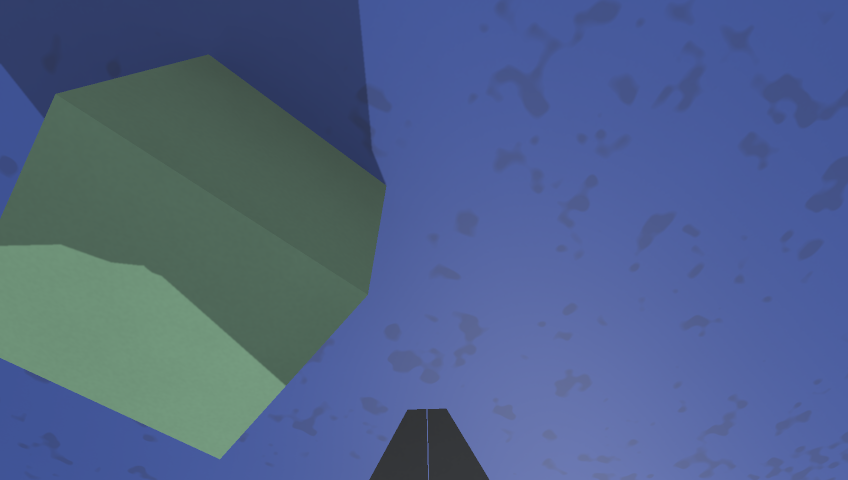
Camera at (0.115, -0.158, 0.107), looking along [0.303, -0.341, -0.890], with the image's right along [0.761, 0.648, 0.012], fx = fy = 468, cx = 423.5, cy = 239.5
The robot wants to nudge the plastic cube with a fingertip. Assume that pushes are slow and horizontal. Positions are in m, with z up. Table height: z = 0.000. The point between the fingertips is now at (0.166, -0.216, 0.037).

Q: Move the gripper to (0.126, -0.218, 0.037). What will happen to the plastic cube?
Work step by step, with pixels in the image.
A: The push goes from (427, 419) to (254, 324).
In the image, it goes mostly left.
The center of mass is at (213, 244). Projected to the push's height, it's at (183, 280).
The push's line passes through the center of mass.
Pushing left, through the center of mass, slides it with almost no turn.
Answer: It slides along with almost no turn.

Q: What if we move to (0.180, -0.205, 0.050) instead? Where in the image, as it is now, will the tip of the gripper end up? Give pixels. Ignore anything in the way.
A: (524, 477)

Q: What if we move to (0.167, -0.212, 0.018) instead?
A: (440, 349)

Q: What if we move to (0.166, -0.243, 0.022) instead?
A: (357, 431)

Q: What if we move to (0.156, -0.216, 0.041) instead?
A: (389, 413)

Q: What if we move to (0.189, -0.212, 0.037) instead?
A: (520, 457)

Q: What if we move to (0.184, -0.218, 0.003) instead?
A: (469, 357)
